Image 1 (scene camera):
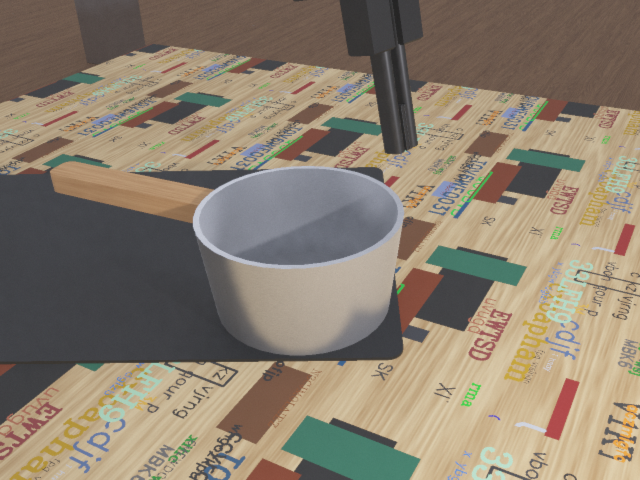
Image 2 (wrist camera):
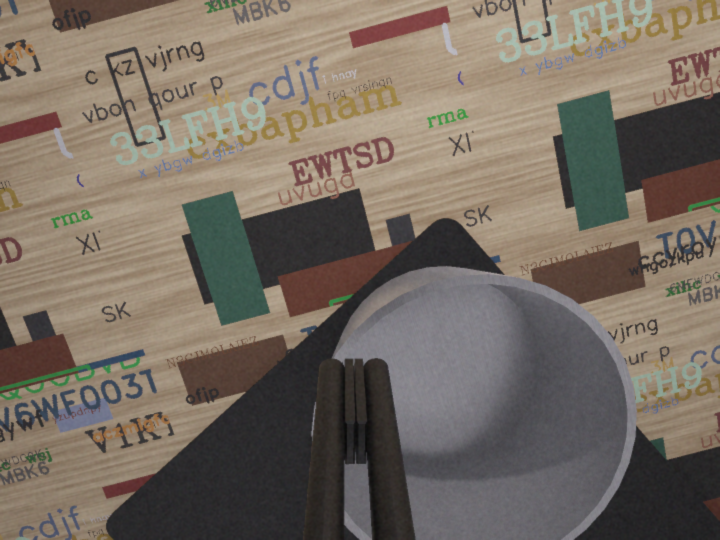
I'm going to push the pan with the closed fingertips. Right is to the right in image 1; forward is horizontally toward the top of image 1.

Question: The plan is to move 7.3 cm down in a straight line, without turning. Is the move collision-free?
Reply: No
